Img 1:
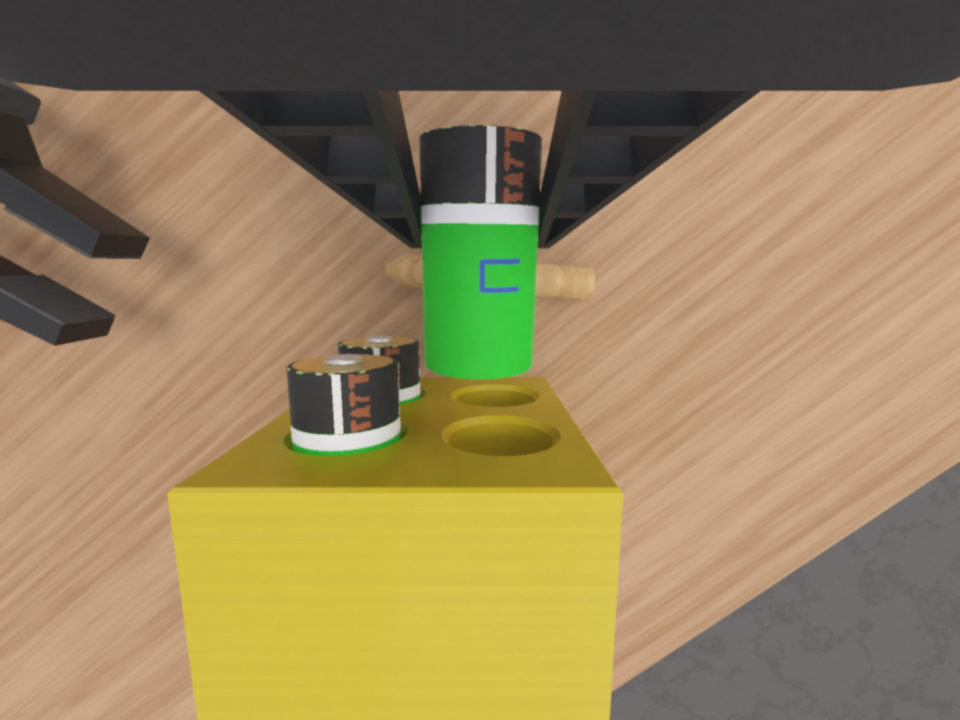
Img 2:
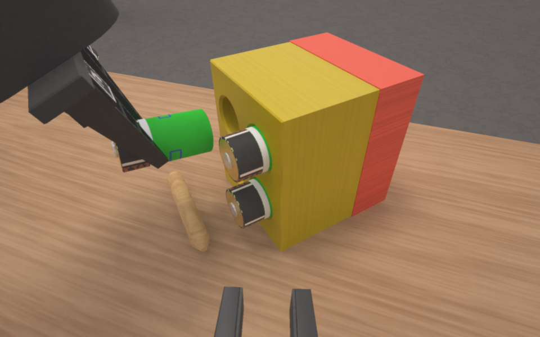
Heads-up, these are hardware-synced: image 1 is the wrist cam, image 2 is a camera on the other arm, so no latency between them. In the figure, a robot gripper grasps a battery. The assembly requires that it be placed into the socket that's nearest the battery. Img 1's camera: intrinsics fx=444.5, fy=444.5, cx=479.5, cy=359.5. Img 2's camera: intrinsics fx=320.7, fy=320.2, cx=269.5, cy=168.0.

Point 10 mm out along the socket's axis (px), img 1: (501, 394)
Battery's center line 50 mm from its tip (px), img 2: (115, 149)
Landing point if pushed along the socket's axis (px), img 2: (232, 121)
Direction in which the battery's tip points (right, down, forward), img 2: [0.86, -0.25, 0.44]
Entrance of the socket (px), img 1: (500, 433)
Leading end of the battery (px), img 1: (478, 363)
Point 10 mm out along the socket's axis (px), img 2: (214, 122)
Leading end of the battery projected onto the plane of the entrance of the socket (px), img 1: (478, 433)
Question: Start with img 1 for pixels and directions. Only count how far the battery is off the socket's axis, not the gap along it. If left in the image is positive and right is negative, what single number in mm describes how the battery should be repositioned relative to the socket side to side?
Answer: -6 mm
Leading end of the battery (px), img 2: (205, 130)
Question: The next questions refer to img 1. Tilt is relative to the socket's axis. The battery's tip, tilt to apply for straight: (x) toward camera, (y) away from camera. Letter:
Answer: x
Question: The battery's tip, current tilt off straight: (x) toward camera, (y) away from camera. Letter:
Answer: y
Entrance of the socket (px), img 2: (228, 118)
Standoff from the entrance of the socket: 18 mm
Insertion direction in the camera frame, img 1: [0.00, 0.98, 0.18]
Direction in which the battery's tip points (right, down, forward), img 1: [-0.01, 0.96, 0.28]
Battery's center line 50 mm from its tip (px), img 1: (480, 138)
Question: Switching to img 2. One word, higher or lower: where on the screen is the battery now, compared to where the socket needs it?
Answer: lower
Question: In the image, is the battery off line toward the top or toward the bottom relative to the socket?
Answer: Toward the bottom
